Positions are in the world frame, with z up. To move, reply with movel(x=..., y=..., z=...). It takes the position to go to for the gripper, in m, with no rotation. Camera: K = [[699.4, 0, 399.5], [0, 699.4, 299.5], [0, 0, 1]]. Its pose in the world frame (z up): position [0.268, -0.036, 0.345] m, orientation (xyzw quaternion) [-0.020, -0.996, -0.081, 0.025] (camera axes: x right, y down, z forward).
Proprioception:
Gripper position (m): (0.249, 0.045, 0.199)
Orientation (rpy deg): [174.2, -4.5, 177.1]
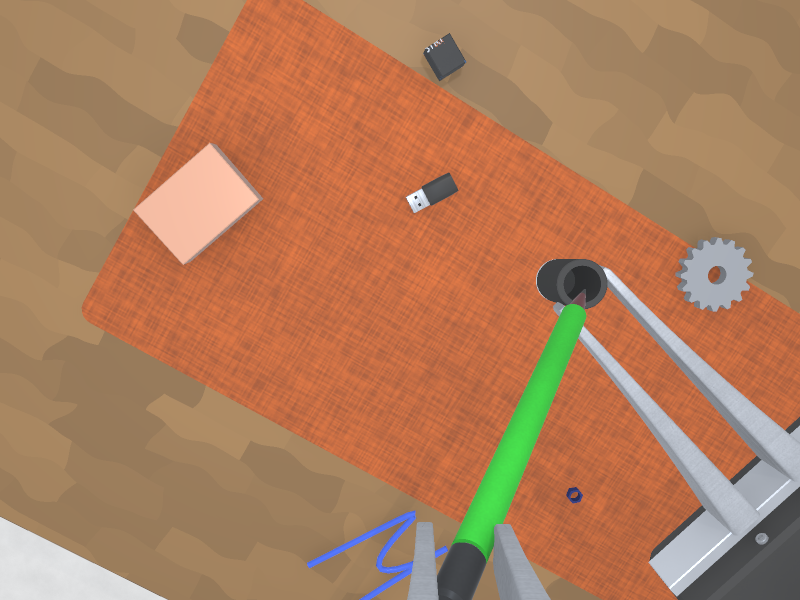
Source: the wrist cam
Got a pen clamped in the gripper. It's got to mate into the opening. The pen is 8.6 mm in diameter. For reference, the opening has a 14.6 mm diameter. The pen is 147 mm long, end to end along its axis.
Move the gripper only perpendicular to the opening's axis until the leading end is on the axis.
movel(x=0.247, y=0.044, z=0.199)
